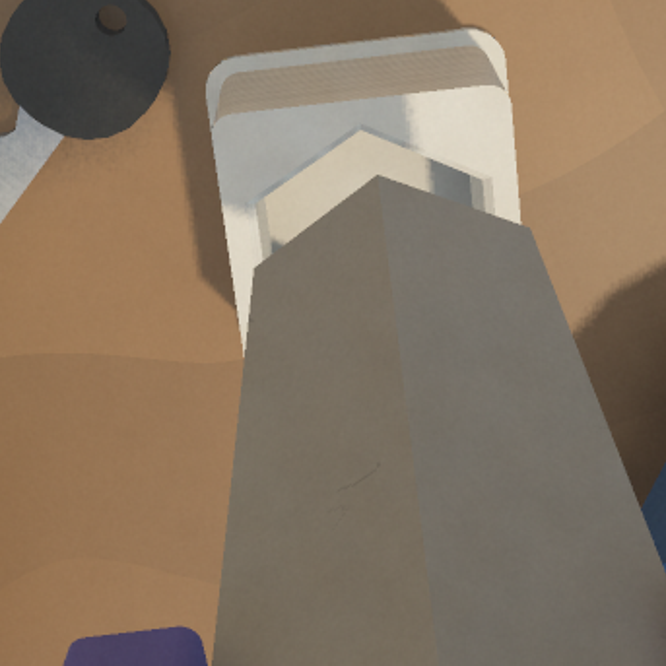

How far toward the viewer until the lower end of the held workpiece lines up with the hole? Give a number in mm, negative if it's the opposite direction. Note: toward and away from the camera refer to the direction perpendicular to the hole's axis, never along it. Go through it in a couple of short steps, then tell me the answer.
Tip at [402, 319], hole at [375, 255]
Gap along the axis ≈ 27.0 mm
Pushed straight in, it lands at [385, 213]
Its miss has a component of 40.2 px toward the viewer
Scale that way ≈ 7.89 px/mm
Offset = 40.2 / 7.89 = 5.1 mm
=> -5.1

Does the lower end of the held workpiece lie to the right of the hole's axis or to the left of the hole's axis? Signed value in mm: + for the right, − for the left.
1.9

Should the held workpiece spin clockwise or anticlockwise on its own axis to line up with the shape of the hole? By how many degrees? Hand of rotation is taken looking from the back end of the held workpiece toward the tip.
3° clockwise

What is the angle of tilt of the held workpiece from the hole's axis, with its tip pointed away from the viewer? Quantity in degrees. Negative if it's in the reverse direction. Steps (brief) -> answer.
Tip at [402, 319]
30 mm back along its center line: [427, 509]
If it were straight, that would be at [432, 504]
The difference has a component of 5.1 px away from the viewer
At about 11.7 px/mm, that's 5.1 / 11.7 = 0.4 mm
Its back end leans asin(0.4 / 30) = 1° that way, so its tip points toward the viewer
=> -1
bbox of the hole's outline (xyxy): [256, 139, 493, 365]
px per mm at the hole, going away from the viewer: 7.8
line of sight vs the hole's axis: 24°
